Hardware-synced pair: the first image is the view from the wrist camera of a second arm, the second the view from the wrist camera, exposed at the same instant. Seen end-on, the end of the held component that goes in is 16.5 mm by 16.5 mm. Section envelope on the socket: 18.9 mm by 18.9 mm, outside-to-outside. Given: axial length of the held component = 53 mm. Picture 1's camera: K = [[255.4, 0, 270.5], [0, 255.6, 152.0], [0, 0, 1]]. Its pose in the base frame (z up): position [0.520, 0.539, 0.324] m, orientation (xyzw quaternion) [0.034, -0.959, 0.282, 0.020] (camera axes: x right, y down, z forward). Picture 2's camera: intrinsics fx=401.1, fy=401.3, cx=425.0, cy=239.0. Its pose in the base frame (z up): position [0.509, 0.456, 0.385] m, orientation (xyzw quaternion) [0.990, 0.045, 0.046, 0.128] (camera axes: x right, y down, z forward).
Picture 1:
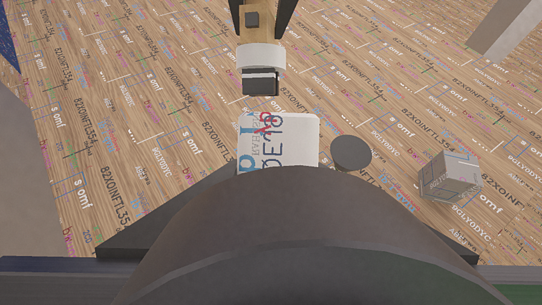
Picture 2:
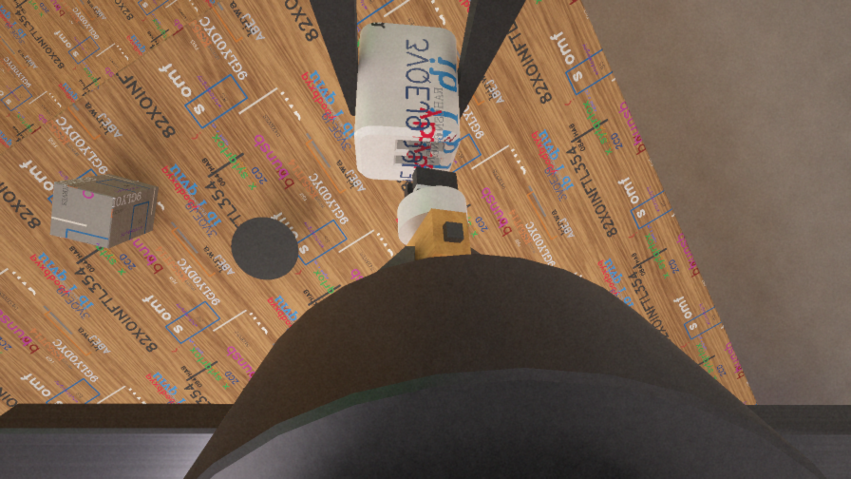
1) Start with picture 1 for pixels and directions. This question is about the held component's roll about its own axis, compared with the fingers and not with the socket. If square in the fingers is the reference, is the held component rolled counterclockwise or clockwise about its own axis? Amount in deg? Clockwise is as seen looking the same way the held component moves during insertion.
18° clockwise
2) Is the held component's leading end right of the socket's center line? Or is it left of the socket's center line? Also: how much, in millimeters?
4.0 mm left
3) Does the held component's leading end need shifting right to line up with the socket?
yes
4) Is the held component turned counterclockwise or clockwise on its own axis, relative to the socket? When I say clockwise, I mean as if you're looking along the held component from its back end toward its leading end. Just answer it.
clockwise
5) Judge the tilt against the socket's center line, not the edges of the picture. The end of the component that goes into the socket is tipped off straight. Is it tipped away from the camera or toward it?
away
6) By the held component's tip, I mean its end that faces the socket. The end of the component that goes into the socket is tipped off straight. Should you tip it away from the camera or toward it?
toward
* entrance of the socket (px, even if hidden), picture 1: [268, 115]
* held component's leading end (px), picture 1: [261, 95]
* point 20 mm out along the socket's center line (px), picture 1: [269, 78]
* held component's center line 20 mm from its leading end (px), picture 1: [261, 56]
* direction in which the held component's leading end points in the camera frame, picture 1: [0.00, 0.99, 0.15]
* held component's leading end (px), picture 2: [429, 180]
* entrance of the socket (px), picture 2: [419, 154]
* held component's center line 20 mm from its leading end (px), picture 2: [432, 224]
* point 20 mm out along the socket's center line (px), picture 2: [419, 199]
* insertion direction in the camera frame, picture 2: [-0.01, -0.95, 0.32]
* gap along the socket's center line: 10.9 mm
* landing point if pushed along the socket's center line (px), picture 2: [429, 156]
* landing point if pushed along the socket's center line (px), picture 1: [261, 115]
